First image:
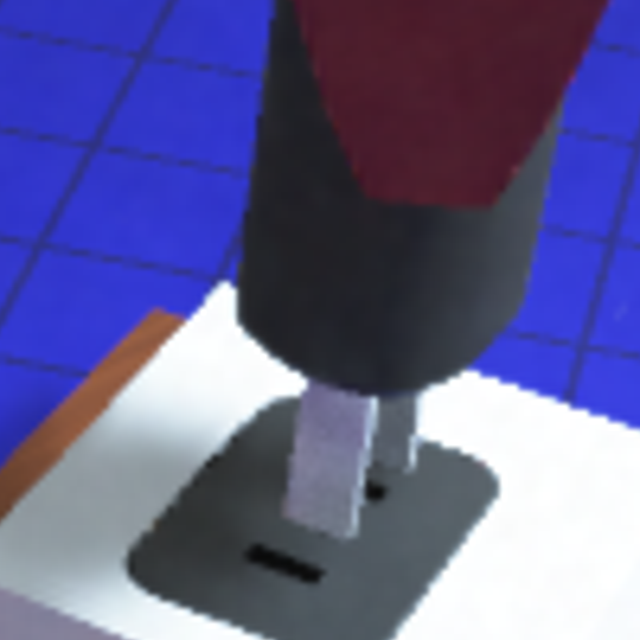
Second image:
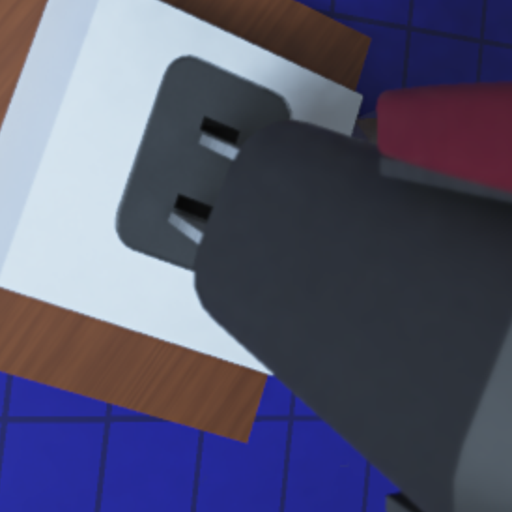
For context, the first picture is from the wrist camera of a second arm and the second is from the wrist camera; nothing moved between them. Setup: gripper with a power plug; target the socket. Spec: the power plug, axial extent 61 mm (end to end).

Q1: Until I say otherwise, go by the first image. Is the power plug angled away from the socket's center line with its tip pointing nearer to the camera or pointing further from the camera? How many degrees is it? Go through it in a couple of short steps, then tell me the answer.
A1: If it were straight, the power plug would be seen about 49° from end-on
It's seen about 56° from end-on
Its tail end leans 56 - 49 = 7° further from the camera, so its tip points nearer to the camera
Answer: 7 degrees nearer
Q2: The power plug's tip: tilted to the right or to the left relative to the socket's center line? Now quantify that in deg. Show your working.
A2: Tip at (349, 494)
20 mm back along its center line: (381, 303)
If it were straight, that would be at (362, 315)
The difference has a component of 18.1 px to the right
At about 11.78 px/mm, that's 18.1 / 11.78 = 1.5 mm
Its tail end leans asin(1.5 / 20) = 4° that way, so its tip points to the left
Answer: 4 degrees left
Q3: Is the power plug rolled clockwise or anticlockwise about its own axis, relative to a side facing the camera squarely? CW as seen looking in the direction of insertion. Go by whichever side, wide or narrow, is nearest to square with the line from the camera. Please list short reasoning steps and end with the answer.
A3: Across its tip, its midline runs from (317, 482) to (381, 506)
Square to the camera, that would run from (314, 488) to (384, 500)
So it's rolled about 20° clockwise
Answer: Clockwise
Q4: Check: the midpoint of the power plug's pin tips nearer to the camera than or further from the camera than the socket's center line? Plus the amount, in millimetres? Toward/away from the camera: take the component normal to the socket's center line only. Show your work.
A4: The first image: tip at (349, 494), socket at (317, 522)
The second image: tip at (201, 183), socket at (207, 168)
Let g be the gap along the axis, d the offset away from the first image's camera, and s the offset to the right in the first image
s ≈ 2.7 mm
In the first image it looks 2.7 mm out along the axis: 0.75 g + 0.66 d = 2.7
In the second image it looks 2.4 mm across the axis (down is positive): 0.95 d + 0.32 s = 2.4
Solving: g = 2.2 mm, d = 1.6 mm
Answer: 1.6 mm further
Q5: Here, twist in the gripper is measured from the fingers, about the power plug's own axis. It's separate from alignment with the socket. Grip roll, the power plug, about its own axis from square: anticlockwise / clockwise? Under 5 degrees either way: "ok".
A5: Clockwise
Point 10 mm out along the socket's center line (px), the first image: (322, 436)
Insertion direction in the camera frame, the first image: [-0.08, 0.75, 0.66]
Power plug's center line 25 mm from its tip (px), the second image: (307, 244)
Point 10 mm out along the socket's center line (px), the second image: (247, 179)
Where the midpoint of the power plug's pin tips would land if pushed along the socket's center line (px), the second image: (193, 180)
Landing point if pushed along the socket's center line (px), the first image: (347, 513)
